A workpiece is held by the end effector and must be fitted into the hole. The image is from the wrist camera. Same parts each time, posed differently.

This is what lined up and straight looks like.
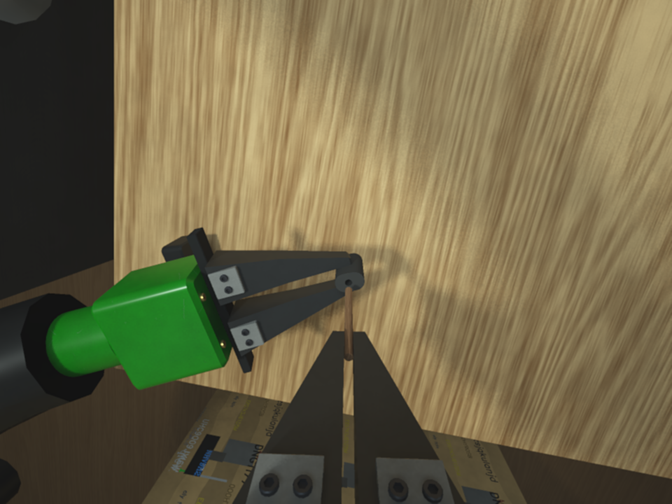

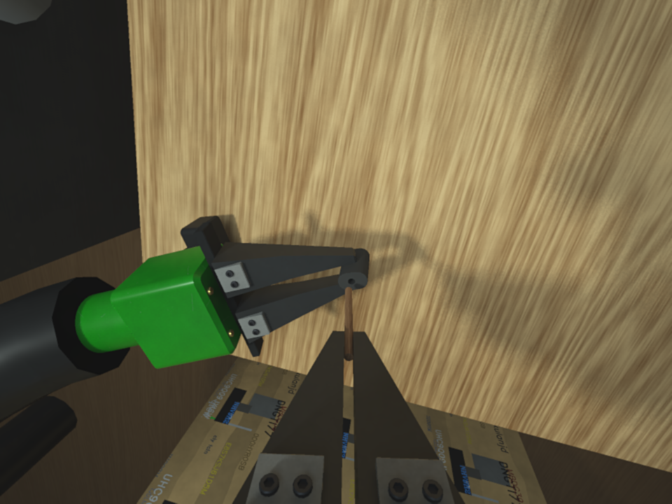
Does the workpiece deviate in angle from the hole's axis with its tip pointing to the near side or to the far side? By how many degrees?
far side, 8°
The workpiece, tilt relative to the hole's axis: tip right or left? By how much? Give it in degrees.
left, 5°

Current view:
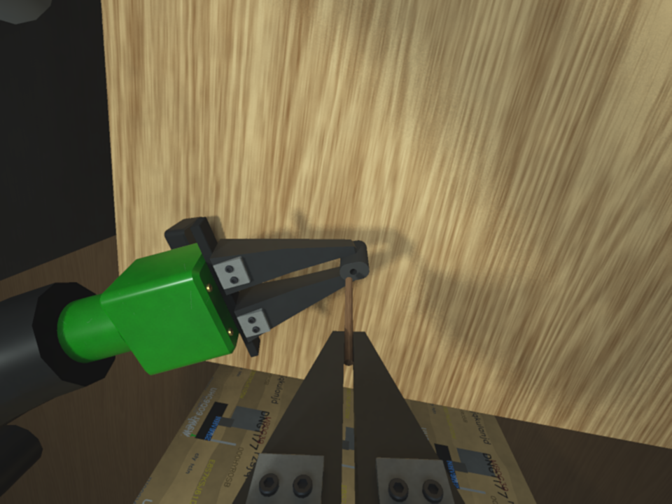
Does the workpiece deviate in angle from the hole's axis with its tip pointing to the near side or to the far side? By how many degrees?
near side, 4°
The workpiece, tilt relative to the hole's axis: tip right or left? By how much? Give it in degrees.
0°

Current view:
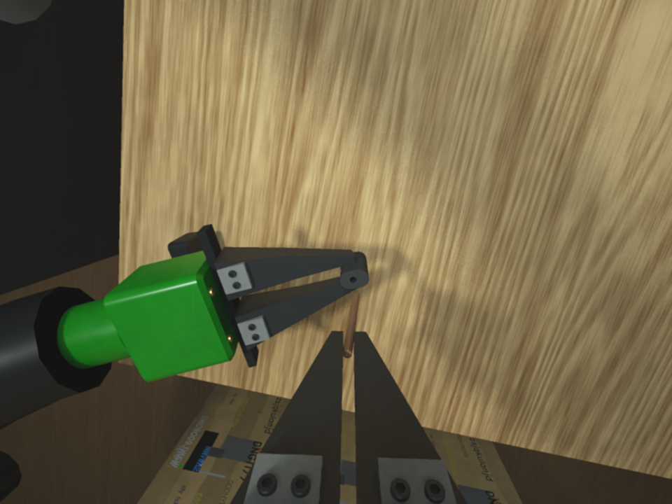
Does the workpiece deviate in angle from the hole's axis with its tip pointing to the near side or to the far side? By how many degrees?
far side, 5°
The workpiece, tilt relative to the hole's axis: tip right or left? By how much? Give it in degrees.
right, 5°
